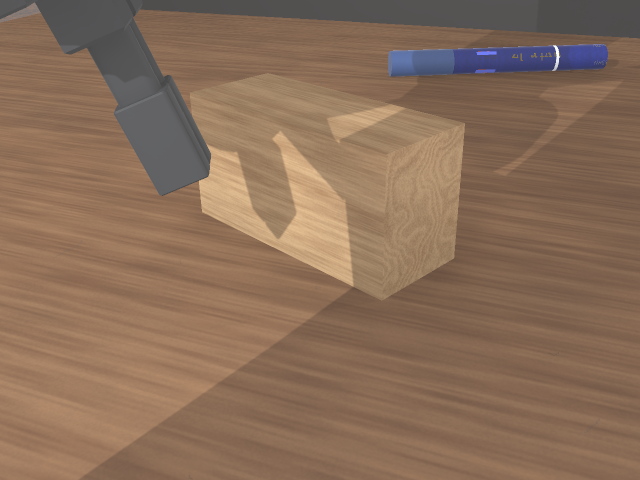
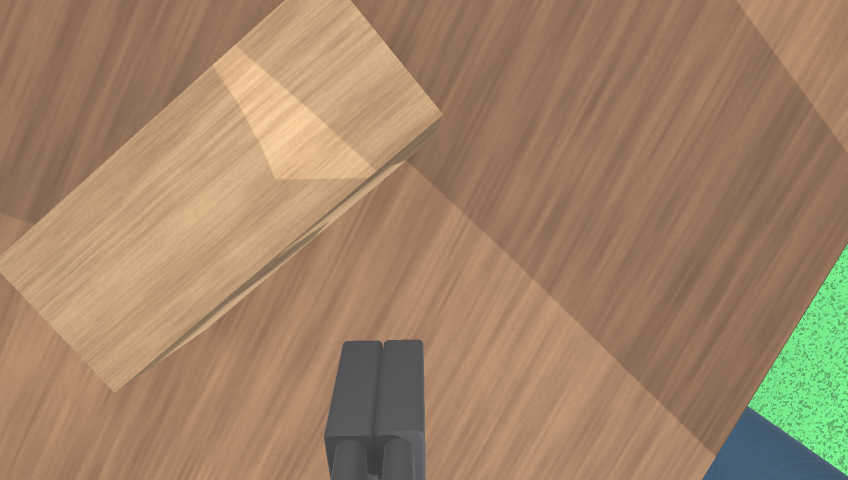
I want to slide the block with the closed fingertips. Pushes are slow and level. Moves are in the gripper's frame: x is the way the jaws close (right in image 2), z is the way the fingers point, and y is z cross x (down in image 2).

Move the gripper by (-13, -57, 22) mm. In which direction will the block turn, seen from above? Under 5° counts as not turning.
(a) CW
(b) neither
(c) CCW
c

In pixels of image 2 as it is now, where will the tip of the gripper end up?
(317, 100)

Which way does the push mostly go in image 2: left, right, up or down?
up

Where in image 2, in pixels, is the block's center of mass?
(252, 188)

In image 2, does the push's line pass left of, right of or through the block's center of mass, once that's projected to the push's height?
Right of it

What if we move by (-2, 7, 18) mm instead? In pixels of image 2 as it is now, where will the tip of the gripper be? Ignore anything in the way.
(383, 340)

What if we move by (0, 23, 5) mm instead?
(390, 419)
